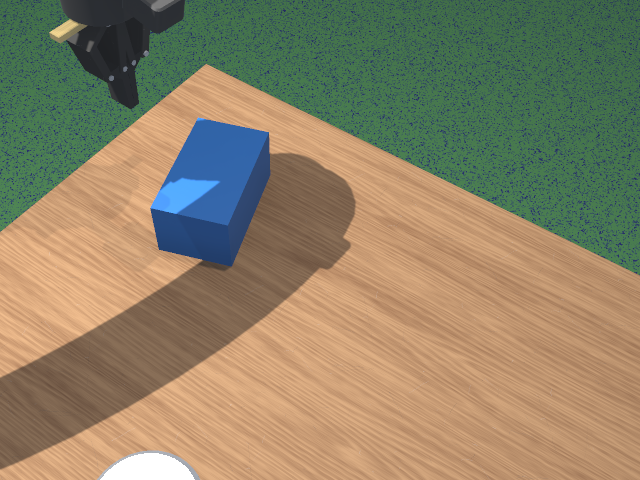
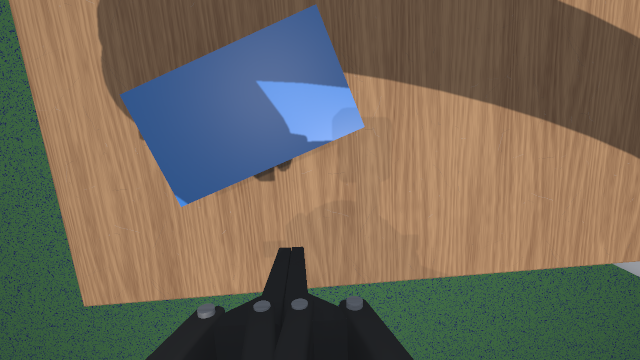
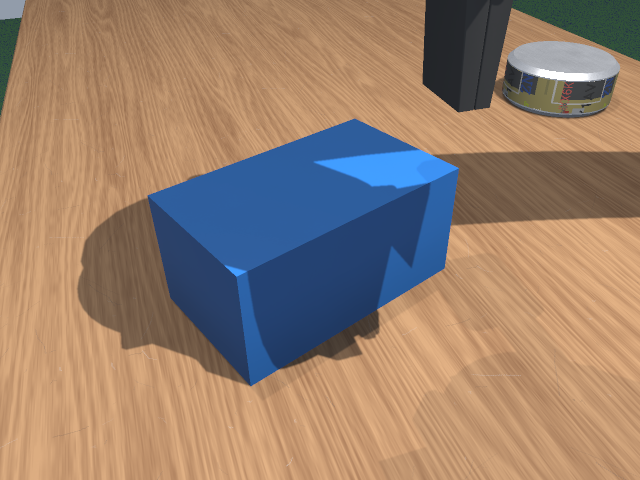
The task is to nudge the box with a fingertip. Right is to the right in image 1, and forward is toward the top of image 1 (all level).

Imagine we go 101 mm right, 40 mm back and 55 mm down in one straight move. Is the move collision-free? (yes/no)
yes
